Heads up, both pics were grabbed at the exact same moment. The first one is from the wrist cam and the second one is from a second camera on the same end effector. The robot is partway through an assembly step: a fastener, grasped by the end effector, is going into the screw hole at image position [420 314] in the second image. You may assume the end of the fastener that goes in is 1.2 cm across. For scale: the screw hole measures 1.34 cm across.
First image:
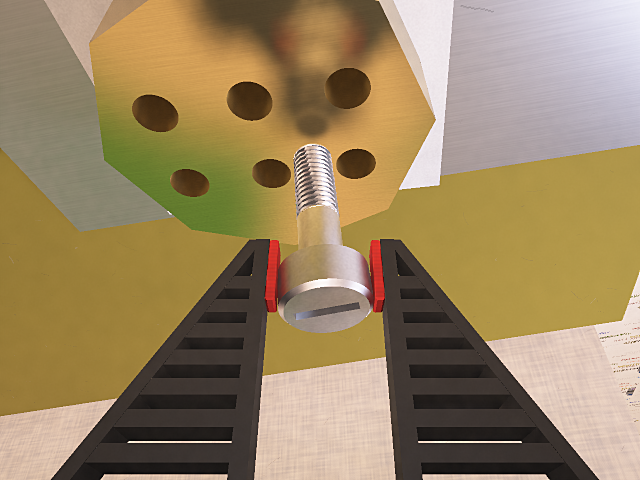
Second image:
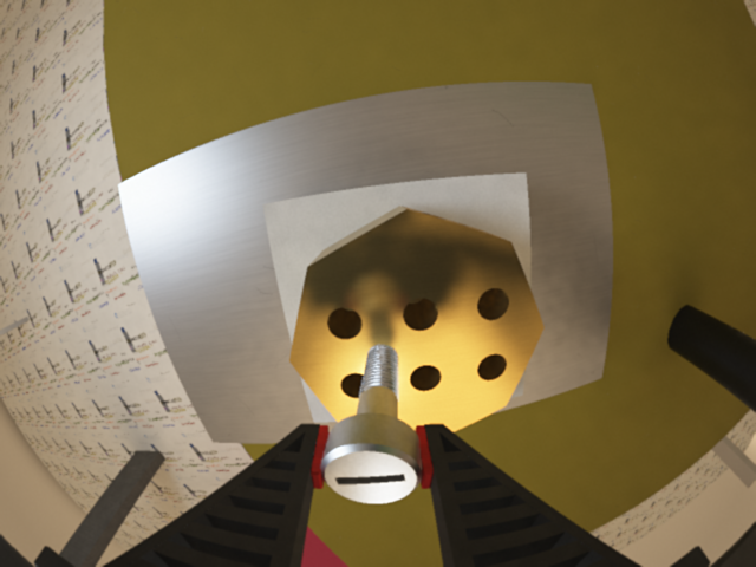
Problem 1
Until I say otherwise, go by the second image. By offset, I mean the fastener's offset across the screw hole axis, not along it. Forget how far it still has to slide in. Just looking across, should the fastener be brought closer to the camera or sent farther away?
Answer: closer
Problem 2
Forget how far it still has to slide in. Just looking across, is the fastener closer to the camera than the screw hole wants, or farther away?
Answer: farther away
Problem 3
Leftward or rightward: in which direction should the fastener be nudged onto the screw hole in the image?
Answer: Rightward
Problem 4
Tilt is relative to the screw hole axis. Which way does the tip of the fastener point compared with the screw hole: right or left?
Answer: Right
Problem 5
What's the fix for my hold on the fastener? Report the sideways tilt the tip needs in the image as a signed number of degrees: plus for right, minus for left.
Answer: -4°
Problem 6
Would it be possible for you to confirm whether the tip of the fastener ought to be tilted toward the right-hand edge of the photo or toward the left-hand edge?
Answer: It ought to be tilted toward the left-hand edge.
